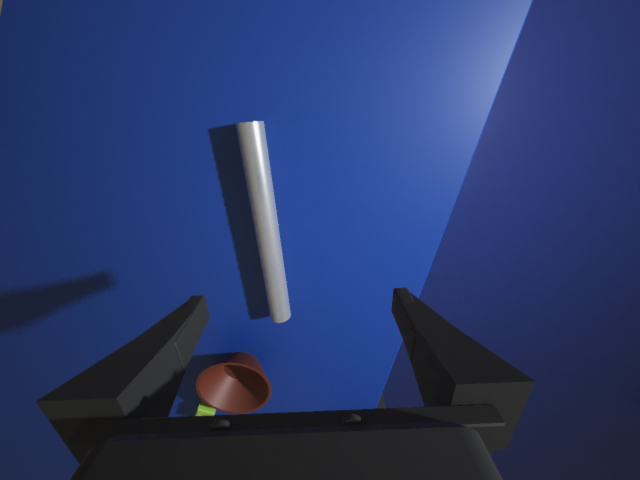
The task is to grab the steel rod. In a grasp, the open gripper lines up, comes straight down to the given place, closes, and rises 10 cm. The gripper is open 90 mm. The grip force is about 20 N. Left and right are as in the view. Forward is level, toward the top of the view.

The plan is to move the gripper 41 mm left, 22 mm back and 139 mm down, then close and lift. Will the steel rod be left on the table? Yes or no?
No

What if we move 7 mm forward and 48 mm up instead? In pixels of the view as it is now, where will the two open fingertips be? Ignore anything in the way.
(149, 387) and (434, 375)

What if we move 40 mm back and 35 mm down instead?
(236, 322) and (371, 317)

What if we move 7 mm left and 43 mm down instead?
(221, 263) and (363, 257)

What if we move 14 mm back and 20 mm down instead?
(224, 303) and (380, 297)
